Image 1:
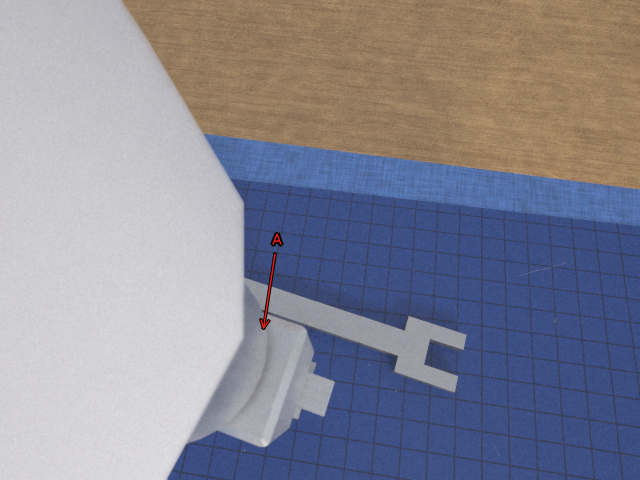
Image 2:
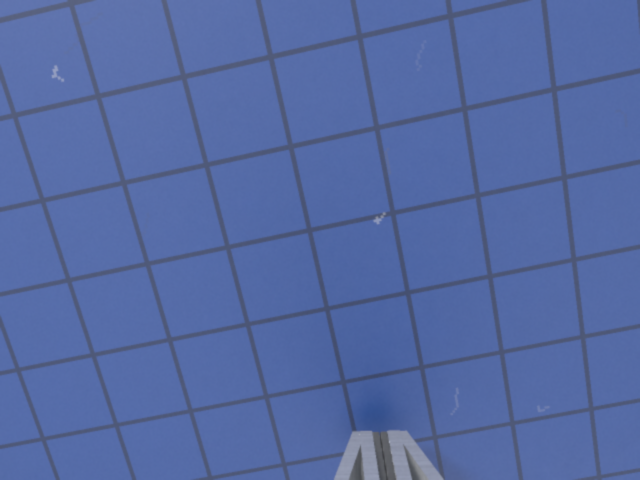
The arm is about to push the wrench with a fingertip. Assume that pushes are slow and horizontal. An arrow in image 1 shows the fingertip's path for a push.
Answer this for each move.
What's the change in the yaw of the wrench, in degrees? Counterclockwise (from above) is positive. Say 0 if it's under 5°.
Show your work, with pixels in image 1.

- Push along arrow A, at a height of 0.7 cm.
Center of mass: (324, 318)
Path: (275, 253) to (263, 327)
Looking along the push, its line passes 4.6 cm right of the center of mass.
Pushing on the right turns it counterclockwise.
Answer: 18
